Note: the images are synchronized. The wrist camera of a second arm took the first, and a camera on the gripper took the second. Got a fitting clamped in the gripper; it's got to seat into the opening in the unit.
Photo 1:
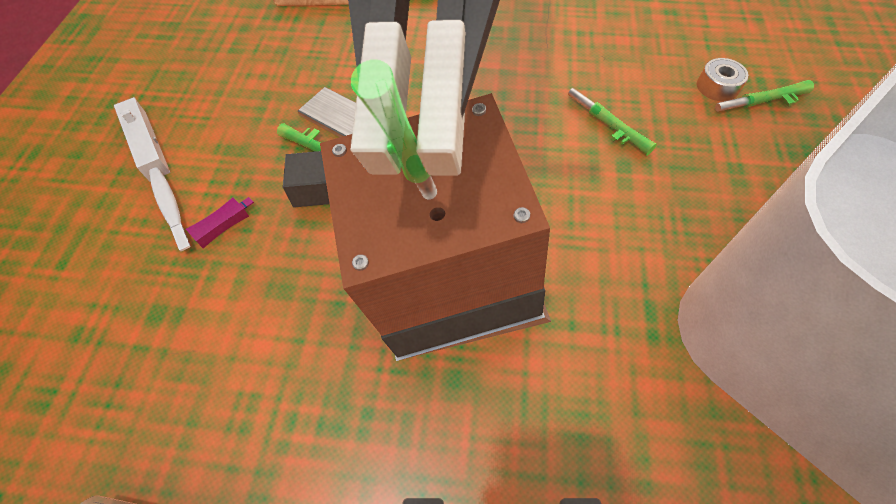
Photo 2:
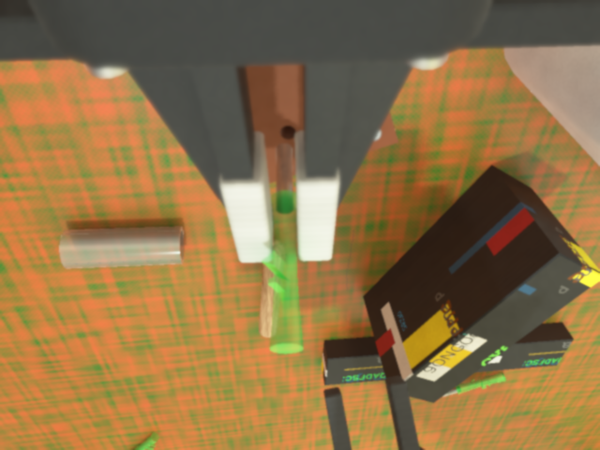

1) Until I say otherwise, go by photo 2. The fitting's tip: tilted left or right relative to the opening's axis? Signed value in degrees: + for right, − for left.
-2

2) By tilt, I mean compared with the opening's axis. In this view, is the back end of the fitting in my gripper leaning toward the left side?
No

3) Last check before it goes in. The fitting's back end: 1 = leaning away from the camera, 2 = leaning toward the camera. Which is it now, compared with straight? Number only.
1

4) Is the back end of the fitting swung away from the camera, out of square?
Yes

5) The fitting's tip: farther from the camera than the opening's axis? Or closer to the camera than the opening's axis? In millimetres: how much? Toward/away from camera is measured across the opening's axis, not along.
1 mm closer

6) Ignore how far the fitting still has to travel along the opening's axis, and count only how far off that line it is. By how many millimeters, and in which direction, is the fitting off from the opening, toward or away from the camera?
1 mm toward the camera

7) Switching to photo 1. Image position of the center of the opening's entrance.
[437, 214]

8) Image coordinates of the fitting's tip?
[429, 192]

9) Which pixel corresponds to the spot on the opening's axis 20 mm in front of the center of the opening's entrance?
[423, 166]

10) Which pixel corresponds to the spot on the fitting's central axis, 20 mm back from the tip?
[412, 159]

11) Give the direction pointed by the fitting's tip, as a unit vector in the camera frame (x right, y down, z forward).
[0.13, 0.21, 0.97]

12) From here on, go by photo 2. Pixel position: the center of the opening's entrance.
[288, 132]

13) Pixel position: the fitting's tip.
[284, 148]

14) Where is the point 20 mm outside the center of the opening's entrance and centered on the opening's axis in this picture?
[286, 179]

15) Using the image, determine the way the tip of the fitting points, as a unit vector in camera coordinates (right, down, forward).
[-0.03, -0.85, 0.53]

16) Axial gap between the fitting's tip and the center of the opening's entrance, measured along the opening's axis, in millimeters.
9 mm

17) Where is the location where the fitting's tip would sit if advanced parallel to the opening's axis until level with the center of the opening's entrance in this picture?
[285, 129]

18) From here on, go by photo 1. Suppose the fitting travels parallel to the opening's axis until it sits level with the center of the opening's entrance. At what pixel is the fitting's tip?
[434, 211]

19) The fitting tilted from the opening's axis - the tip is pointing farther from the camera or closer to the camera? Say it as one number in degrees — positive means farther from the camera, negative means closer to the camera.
+15

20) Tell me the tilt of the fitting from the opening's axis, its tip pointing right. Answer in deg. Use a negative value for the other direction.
+4

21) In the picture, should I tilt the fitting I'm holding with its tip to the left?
Yes
